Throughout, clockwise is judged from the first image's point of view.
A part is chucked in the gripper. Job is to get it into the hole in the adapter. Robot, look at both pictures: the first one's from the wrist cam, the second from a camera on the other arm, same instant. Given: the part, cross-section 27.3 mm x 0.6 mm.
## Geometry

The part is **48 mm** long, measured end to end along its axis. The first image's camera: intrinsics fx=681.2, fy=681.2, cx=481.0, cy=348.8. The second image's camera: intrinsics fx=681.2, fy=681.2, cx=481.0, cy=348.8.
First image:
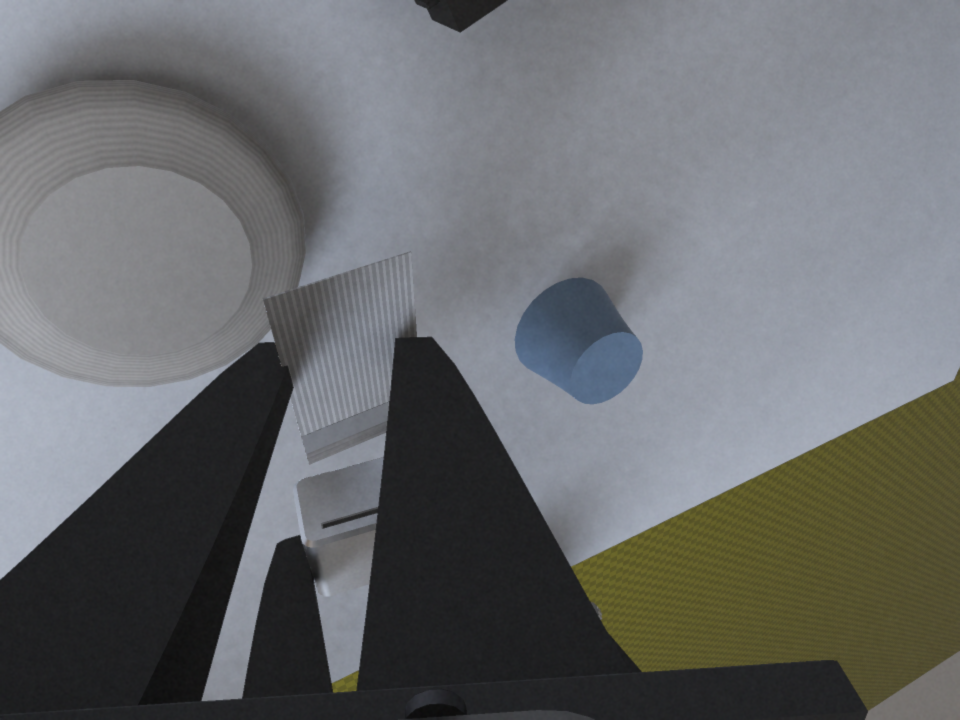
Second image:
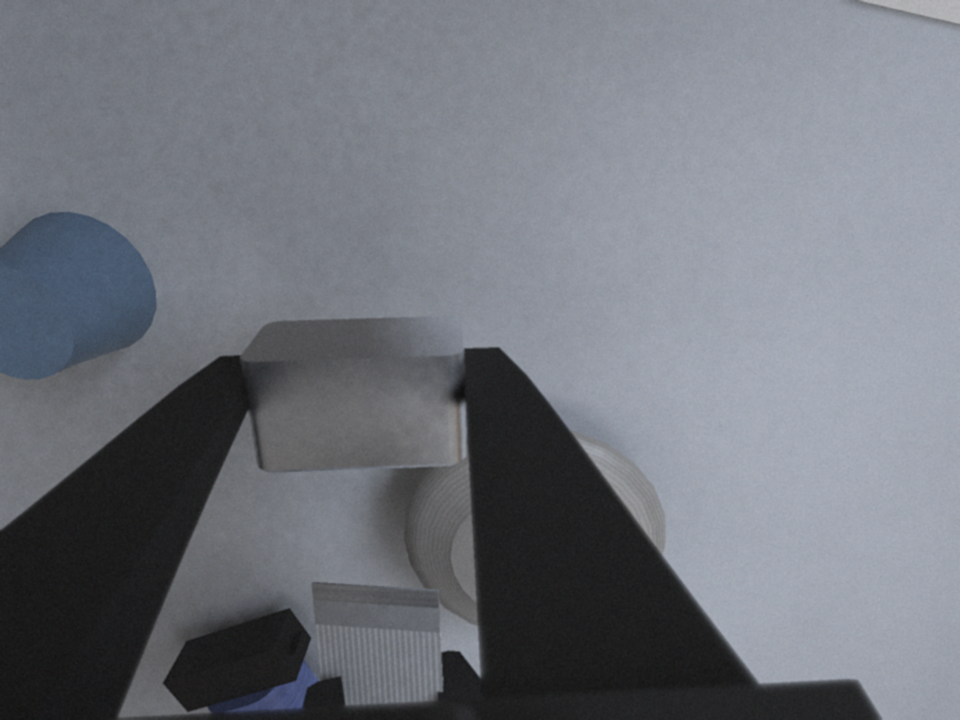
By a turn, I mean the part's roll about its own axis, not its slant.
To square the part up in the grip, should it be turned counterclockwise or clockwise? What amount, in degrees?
26° clockwise
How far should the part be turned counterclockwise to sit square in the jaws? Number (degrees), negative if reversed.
-26
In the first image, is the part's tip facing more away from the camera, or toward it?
away
